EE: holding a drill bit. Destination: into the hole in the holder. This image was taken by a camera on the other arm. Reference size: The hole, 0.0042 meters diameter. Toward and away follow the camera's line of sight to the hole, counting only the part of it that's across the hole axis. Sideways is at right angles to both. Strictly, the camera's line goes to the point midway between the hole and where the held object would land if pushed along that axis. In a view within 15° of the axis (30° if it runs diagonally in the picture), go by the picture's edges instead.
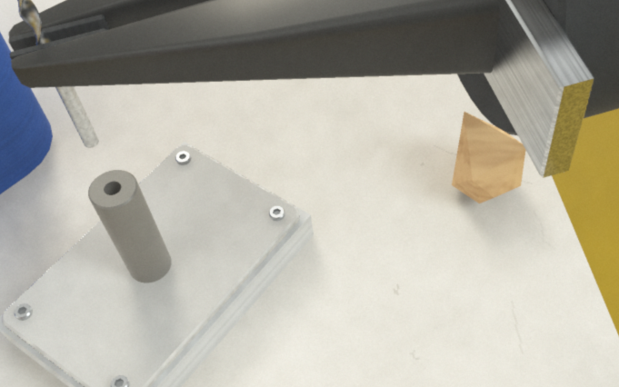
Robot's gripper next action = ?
It's lined up and straight, so guide it straight in.
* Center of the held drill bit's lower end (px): [91, 143]
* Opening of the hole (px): [112, 188]
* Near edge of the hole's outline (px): [115, 194]
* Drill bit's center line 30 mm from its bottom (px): [41, 40]
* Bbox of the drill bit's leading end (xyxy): [84, 137, 99, 148]
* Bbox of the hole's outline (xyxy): [103, 181, 121, 195]
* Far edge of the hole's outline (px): [109, 182]
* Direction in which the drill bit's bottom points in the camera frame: [0.03, 0.54, 0.84]
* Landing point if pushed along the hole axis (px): [113, 187]
